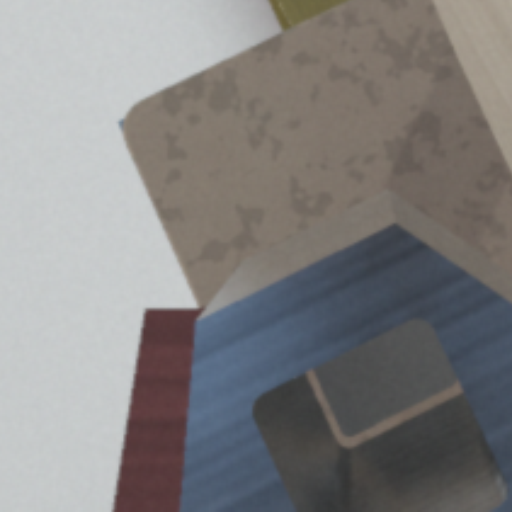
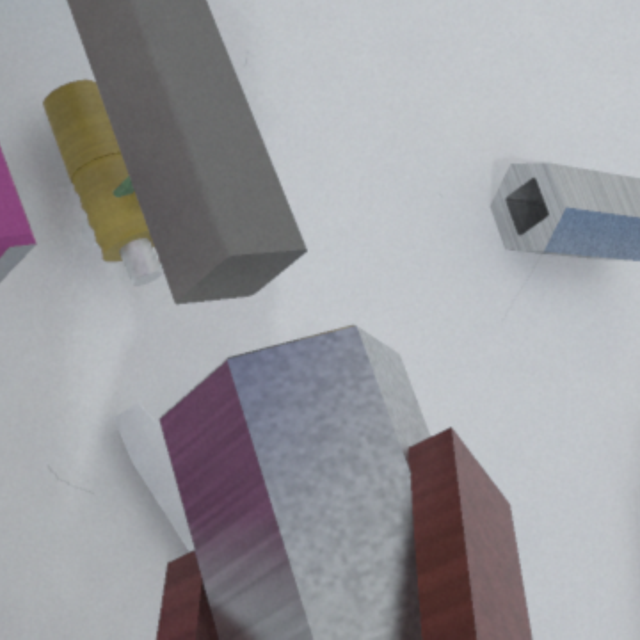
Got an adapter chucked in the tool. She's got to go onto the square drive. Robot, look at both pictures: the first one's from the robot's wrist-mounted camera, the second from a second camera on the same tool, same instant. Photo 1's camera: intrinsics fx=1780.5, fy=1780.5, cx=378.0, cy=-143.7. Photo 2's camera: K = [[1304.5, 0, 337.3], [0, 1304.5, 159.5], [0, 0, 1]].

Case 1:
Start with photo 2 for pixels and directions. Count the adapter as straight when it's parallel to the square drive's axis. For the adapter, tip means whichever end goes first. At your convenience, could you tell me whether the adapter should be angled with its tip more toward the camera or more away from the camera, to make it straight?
Toward
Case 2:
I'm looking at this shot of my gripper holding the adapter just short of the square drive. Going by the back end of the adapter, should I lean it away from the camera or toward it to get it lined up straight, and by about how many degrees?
Away from the camera, 6°
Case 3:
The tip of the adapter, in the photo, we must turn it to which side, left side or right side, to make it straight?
left
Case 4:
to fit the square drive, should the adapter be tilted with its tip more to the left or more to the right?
left
